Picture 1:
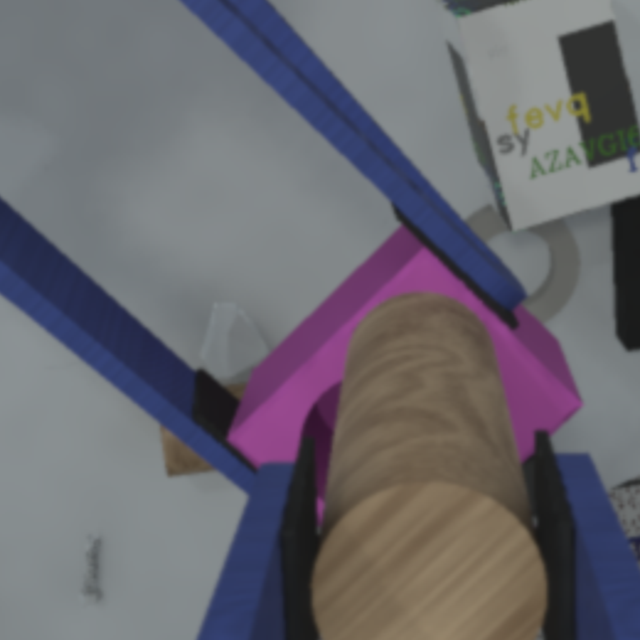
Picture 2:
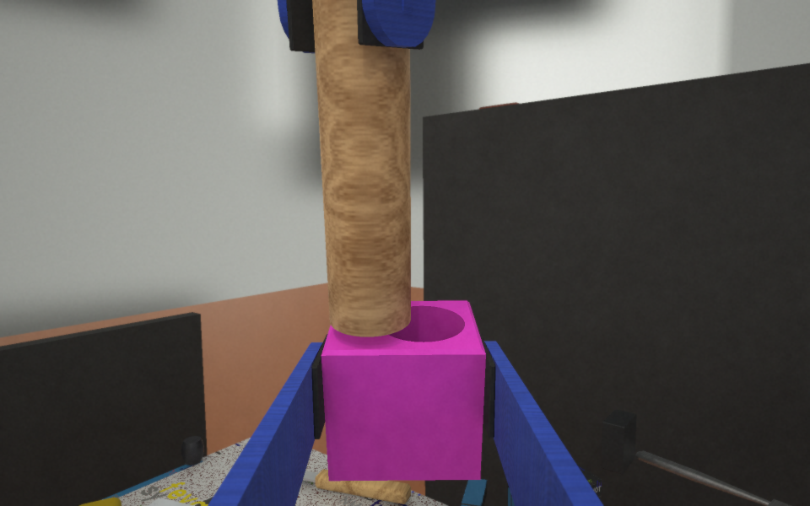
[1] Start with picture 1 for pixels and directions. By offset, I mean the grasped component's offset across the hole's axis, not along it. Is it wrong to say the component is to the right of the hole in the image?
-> No
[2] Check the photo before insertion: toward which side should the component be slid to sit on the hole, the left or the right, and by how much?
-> The left, 7.1 mm
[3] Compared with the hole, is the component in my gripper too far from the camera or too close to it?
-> It's too close to the camera.
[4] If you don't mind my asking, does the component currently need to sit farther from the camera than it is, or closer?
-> farther
